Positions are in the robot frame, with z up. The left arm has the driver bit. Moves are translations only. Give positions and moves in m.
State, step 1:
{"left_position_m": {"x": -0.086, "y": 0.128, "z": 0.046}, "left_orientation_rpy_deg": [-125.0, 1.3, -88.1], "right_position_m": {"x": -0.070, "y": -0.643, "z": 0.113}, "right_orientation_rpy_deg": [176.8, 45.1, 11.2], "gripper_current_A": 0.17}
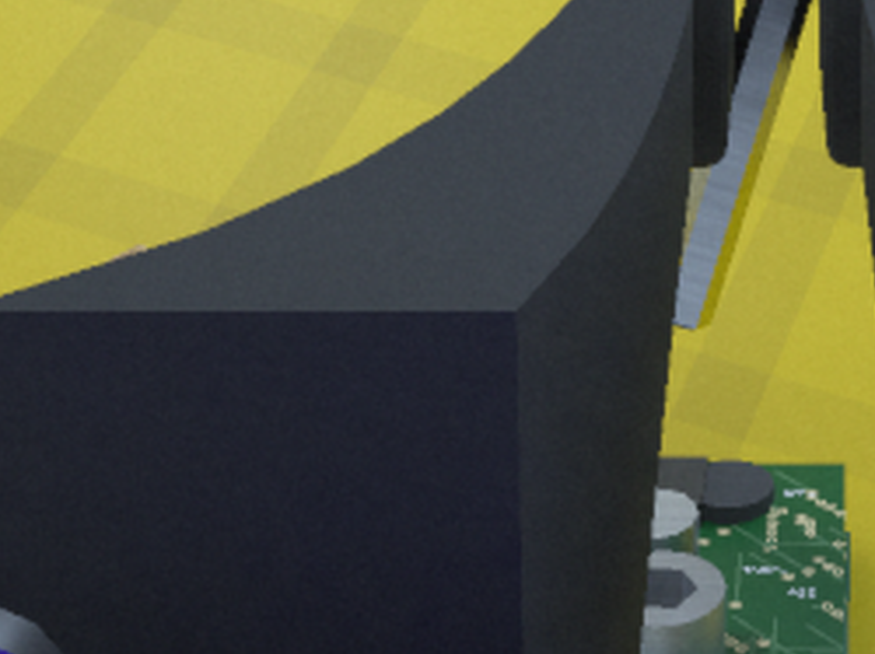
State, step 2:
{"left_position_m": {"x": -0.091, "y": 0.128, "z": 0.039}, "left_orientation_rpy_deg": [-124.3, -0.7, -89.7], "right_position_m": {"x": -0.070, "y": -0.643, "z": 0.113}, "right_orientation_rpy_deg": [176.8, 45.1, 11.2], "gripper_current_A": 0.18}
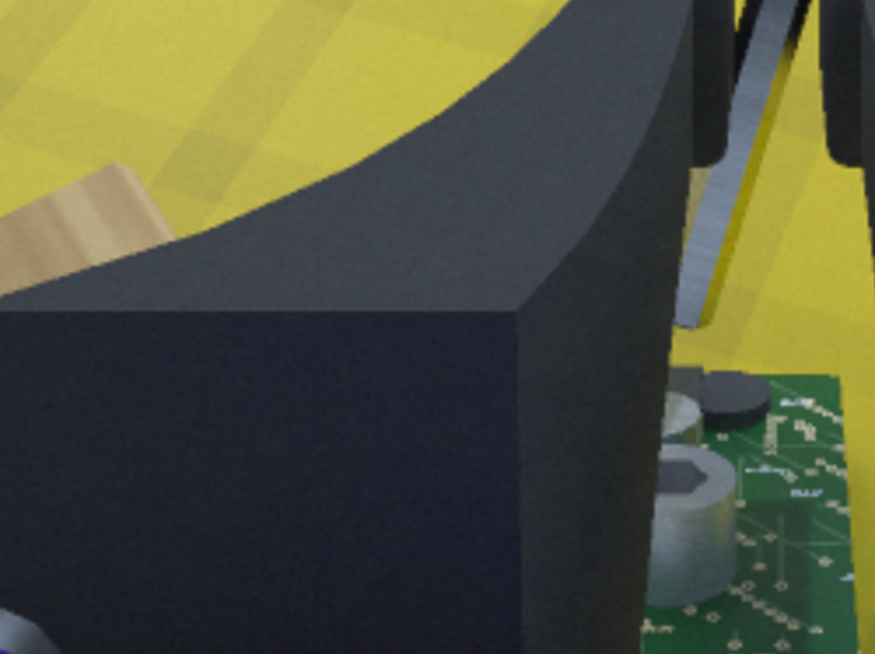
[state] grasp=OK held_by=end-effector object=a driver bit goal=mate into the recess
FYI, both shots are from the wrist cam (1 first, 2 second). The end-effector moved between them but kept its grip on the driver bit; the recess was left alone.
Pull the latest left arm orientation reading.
[-124.3, -0.7, -89.7]

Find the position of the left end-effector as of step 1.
{"x": -0.086, "y": 0.128, "z": 0.046}

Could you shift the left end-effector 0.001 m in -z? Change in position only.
{"x": 0.000, "y": 0.000, "z": -0.001}
